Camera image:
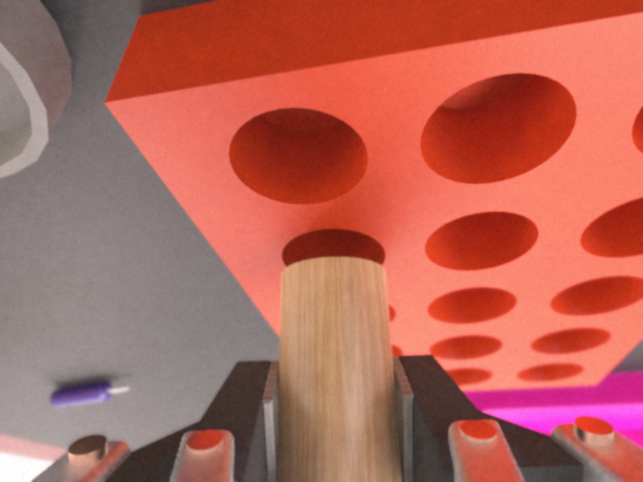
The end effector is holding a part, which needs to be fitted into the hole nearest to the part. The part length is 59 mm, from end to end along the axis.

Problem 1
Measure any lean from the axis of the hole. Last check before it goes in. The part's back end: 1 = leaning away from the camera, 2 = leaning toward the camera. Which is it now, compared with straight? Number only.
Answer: 1
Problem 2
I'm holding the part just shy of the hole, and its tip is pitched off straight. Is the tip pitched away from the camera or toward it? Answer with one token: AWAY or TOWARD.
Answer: TOWARD
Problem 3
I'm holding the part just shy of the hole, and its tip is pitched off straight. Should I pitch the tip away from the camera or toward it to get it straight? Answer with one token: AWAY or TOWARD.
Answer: AWAY
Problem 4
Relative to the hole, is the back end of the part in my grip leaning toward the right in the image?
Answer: Yes
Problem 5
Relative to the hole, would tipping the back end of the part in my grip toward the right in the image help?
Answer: No
